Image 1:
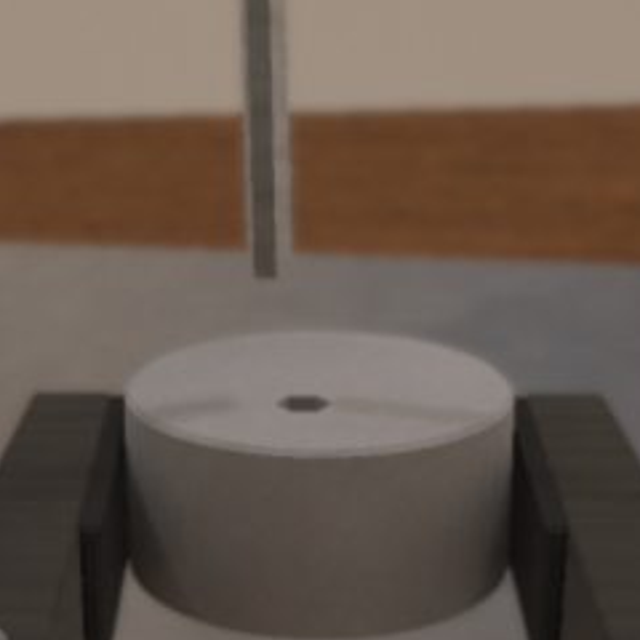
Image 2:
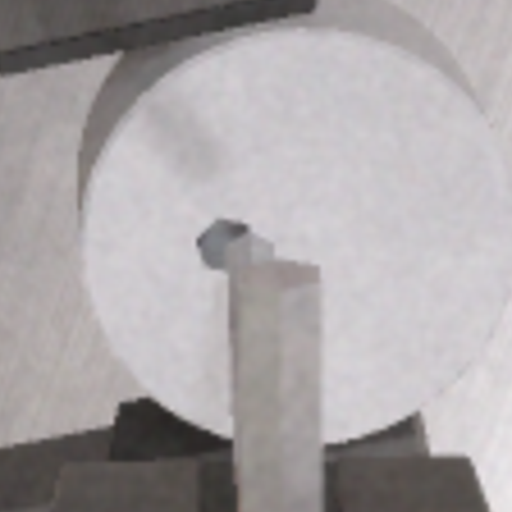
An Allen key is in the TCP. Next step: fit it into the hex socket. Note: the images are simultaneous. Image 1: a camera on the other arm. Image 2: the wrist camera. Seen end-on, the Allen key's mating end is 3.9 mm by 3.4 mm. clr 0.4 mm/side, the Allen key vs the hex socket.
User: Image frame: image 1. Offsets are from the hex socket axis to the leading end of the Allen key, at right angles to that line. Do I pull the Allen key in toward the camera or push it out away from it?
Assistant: Pull it in toward the camera, 1.8 mm.
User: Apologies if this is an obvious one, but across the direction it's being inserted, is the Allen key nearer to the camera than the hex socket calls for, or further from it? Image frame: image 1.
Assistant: further
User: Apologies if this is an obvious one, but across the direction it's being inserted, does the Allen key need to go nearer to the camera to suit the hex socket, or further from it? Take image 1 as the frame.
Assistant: nearer
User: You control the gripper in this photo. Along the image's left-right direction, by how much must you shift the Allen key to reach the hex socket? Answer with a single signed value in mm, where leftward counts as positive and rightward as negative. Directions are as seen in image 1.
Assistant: -2.8 mm
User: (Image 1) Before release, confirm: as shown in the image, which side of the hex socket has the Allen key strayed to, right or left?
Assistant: Left
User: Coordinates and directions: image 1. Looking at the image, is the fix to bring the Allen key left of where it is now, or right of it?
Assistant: The fix is to bring it right.
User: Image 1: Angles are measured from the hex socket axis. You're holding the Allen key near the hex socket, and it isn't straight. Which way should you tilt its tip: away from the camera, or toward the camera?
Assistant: toward
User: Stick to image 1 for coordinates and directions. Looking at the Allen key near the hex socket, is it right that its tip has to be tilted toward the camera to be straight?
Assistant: Yes
